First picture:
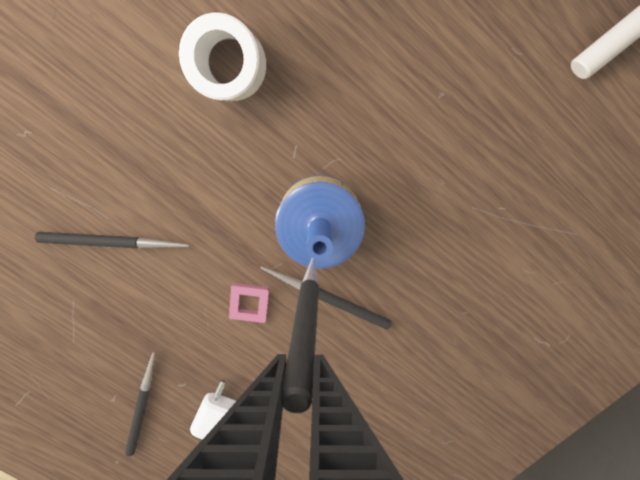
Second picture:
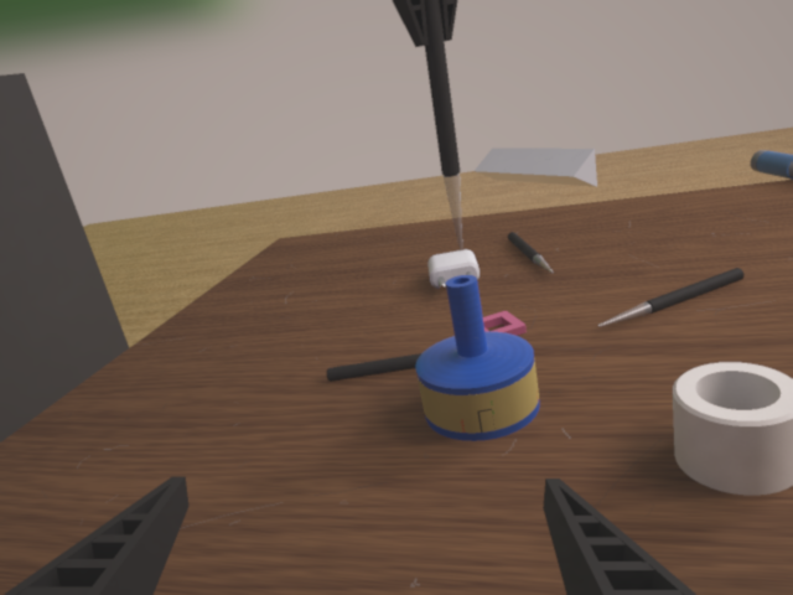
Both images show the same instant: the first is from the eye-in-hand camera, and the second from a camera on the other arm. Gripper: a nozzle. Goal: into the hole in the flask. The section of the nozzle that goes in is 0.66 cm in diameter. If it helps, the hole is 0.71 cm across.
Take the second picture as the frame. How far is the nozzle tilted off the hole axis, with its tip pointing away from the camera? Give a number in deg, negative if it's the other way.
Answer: +1

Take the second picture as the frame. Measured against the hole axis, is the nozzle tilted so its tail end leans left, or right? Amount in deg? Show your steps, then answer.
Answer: Tip at [461, 250]
50 mm back along its center line: [445, 126]
If it were straight, that would be at [441, 127]
The difference has a component of 3.5 px right
At about 2.64 px/mm, that's 3.5 / 2.64 = 1.3 mm
Its tail end leans asin(1.3 / 50) = 1° that way, so its tip points left
So: right, 1 deg

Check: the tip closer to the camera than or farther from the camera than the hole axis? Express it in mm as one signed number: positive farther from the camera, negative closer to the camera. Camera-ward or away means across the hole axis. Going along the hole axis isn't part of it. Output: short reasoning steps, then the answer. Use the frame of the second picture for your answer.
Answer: The second picture: tip at [461, 250], hole at [461, 280]
The first picture: tip at [313, 259], hole at [319, 248]
Let g be the gap along the axis, d the offset away from the second picture's camera, and s the offset to the right in the second picture
s ≈ 2.0 mm
In the second picture it looks 12.1 mm out along the axis: 0.94 g + 0.35 d = 12.1
In the first picture it looks 5.1 mm out along the axis: 0.33 g + 0.84 d - 0.42 s = 5.1
Solving: g = 12.0 mm, d = 2.4 mm
So: +2.4

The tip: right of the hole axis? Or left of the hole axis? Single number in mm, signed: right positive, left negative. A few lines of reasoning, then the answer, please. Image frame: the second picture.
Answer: Tip at [461, 250], hole at [461, 280]
Gap along the axis ≈ 12.0 mm
Pushed straight in, it lands at [465, 278]
Its miss has a component of 4.9 px right
Scale that way ≈ 2.42 px/mm
Offset = 4.9 / 2.42 = 2.0 mm
So: +2.0
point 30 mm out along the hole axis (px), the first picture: [319, 272]
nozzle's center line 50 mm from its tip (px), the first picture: [307, 309]
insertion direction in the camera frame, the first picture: [0.01, -0.31, 0.95]
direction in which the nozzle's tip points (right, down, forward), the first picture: [0.02, -0.29, 0.96]
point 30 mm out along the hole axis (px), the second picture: [449, 210]
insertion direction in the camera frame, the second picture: [0.19, 0.92, 0.36]
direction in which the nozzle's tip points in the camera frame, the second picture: [0.16, 0.92, 0.37]
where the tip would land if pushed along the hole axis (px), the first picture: [313, 250]
